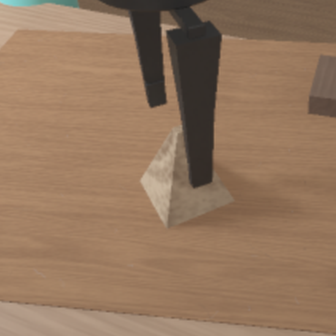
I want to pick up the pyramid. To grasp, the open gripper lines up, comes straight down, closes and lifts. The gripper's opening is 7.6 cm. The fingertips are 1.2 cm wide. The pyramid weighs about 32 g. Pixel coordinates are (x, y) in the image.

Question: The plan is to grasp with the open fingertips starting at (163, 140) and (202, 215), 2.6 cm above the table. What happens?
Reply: It's held firmly, and lifts cleanly.
